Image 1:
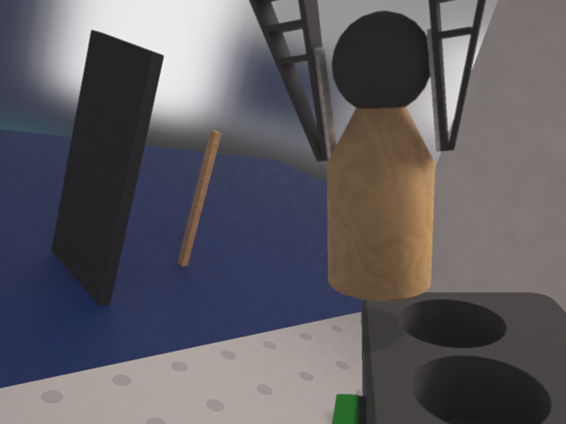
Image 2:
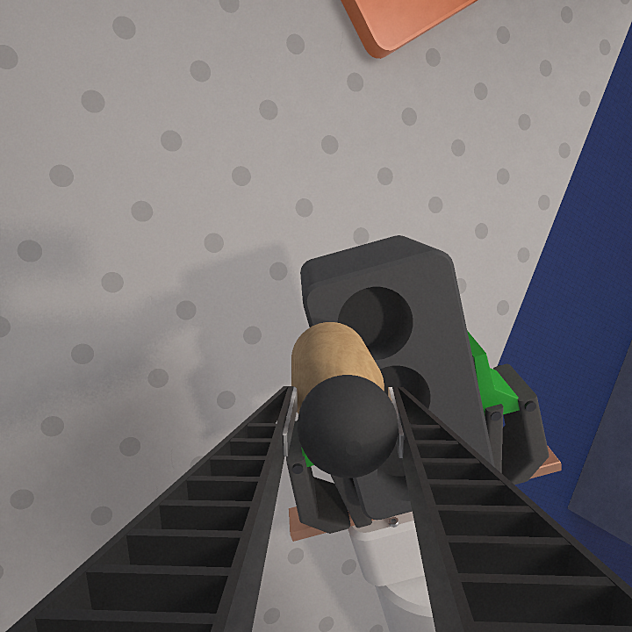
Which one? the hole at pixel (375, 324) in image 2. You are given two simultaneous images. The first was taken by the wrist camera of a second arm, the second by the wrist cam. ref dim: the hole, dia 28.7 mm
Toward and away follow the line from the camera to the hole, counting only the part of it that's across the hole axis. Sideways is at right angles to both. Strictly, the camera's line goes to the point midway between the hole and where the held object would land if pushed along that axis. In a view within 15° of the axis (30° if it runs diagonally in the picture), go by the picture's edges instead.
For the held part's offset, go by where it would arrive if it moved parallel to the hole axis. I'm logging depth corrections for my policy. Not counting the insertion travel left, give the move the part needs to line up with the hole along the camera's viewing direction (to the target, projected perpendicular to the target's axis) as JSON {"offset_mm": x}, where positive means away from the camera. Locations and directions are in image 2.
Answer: {"offset_mm": -1}

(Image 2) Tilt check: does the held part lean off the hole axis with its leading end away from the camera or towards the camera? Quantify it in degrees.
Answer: away, 2°

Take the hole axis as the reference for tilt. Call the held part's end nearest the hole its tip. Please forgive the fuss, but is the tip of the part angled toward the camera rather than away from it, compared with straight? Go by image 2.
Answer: No

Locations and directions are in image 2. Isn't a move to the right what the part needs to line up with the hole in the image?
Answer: Yes

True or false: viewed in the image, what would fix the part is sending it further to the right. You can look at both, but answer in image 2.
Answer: True

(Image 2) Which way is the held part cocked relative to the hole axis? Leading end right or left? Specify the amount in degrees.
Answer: left, 1°
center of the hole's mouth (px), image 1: [450, 321]
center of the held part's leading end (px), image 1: [378, 282]
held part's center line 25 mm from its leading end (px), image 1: [379, 190]
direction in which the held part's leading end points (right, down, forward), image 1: [0.03, 0.97, 0.23]
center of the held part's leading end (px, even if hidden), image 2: [329, 359]
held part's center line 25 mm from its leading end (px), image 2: [335, 382]
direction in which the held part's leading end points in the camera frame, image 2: [-0.05, -0.20, 0.98]
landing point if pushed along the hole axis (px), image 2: [326, 347]
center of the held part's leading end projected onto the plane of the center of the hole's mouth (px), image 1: [378, 327]

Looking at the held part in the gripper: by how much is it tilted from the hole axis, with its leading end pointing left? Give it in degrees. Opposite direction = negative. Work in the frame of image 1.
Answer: 1
